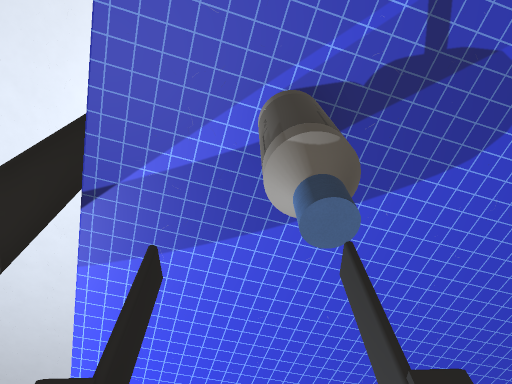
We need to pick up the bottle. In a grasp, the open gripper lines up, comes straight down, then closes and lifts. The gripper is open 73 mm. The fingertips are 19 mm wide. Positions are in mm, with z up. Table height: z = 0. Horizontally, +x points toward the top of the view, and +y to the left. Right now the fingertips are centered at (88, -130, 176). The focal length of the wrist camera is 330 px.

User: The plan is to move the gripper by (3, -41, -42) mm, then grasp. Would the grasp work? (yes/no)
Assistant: yes

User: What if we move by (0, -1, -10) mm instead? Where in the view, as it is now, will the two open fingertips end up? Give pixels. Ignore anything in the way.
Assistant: (168, 246) and (337, 243)

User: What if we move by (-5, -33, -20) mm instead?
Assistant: (242, 240) and (397, 237)

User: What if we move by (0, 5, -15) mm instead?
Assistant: (156, 238) and (320, 236)

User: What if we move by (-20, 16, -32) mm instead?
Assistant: (150, 251) and (291, 248)

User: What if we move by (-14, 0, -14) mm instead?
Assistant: (172, 264) and (329, 261)

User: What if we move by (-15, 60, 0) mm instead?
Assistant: (23, 292) and (197, 288)

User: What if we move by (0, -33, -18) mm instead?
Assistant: (243, 234) and (403, 231)
